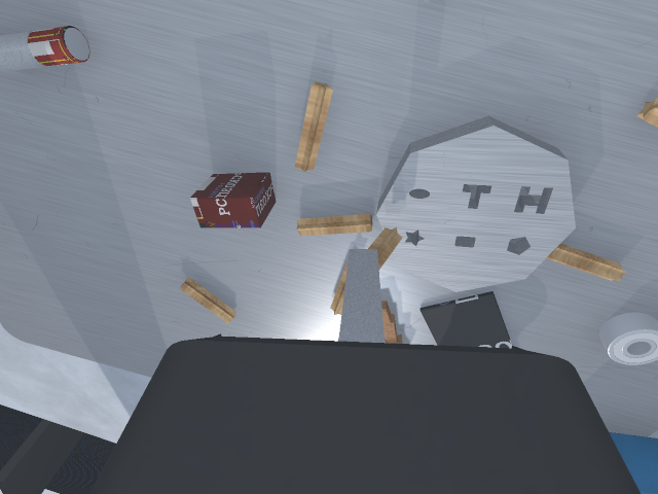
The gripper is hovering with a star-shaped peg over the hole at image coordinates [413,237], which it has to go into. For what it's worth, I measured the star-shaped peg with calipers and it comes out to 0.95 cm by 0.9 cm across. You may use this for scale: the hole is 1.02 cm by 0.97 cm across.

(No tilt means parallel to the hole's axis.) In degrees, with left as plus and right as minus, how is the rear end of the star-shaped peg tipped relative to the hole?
+20°

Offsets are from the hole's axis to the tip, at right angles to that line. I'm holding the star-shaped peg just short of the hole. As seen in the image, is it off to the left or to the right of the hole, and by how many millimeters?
To the left, 9.9 mm

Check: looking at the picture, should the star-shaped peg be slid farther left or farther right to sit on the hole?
Farther right

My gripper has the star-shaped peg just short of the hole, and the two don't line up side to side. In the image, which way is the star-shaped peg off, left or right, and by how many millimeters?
Left, 9.9 mm

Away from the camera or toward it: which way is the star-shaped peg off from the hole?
toward

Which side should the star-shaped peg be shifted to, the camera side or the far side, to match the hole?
The far side, 6.9 mm.
